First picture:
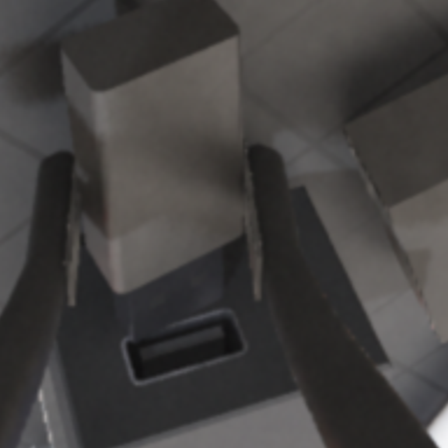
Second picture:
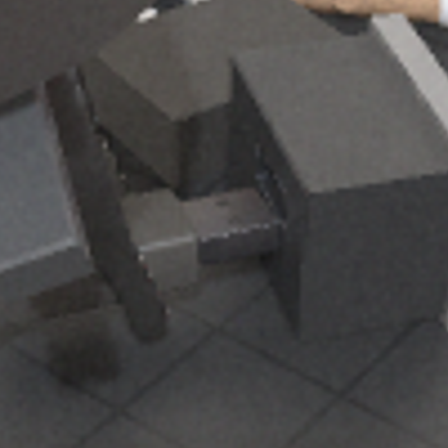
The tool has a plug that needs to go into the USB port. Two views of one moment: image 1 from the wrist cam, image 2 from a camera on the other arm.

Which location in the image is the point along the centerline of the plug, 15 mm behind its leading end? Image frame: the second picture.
[166, 239]

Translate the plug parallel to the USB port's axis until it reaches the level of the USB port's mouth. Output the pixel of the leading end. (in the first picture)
[170, 307]

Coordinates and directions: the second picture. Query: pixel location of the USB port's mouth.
[272, 187]

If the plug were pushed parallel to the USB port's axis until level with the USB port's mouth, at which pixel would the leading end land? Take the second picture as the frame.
[270, 216]

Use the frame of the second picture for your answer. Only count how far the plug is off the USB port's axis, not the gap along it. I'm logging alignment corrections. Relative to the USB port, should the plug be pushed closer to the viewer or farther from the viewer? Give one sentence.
It should be pushed closer to the viewer.

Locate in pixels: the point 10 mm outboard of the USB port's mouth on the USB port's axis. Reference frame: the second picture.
[202, 198]

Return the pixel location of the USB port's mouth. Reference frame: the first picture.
[184, 345]

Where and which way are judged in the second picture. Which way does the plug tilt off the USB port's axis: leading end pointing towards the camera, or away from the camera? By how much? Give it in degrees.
Towards, 1°

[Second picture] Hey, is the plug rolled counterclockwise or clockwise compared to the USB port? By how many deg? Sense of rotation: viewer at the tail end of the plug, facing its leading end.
Counterclockwise, 12°

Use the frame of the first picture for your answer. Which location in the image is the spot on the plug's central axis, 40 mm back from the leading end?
[151, 50]

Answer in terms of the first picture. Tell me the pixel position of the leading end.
[170, 305]

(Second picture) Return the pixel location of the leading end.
[268, 217]

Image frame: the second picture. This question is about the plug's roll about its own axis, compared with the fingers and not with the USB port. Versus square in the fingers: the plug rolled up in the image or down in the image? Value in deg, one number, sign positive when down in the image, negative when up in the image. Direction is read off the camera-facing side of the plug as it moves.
-27

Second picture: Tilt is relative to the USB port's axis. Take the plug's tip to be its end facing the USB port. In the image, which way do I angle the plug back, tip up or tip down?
Tip down

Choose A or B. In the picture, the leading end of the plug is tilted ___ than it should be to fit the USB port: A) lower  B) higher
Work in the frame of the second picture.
B

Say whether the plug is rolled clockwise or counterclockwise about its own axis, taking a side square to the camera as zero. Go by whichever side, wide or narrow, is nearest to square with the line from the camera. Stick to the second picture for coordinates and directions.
Clockwise

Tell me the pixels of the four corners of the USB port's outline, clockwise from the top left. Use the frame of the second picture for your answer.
[259, 146], [286, 199], [285, 230], [257, 176]

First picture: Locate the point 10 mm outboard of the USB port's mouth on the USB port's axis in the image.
[183, 294]

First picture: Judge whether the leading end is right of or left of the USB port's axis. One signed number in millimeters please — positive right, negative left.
-1.5

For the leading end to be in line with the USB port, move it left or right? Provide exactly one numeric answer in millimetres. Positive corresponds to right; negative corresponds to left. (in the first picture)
1.5

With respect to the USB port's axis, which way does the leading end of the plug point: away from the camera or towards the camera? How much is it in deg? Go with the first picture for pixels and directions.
Towards, 3°
